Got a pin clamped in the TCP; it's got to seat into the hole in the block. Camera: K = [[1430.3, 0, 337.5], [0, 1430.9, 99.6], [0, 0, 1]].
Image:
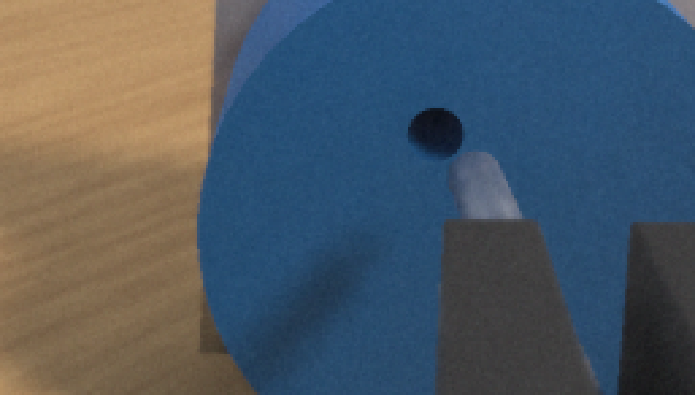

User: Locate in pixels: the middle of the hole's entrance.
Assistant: [435, 134]

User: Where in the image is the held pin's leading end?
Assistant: [474, 175]

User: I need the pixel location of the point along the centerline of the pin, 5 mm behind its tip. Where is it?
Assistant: [483, 199]

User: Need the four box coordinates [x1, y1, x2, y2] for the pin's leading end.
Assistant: [447, 150, 500, 200]

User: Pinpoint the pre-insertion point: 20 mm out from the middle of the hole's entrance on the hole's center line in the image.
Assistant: [450, 211]

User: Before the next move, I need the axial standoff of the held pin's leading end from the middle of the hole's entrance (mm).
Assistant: 9.8

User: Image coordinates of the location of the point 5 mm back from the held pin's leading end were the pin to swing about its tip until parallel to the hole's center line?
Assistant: [478, 195]

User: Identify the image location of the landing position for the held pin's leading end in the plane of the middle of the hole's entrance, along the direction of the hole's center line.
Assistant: [465, 140]

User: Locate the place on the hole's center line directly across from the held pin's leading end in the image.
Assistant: [442, 169]

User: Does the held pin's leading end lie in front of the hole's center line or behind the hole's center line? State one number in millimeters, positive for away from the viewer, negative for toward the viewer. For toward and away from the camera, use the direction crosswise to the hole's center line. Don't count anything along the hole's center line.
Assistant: 1.2

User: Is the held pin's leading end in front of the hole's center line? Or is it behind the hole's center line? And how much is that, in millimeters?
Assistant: 1.2 mm behind

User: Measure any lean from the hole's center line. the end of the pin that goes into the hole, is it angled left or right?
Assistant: left

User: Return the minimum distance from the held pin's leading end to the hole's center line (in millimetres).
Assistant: 2.9
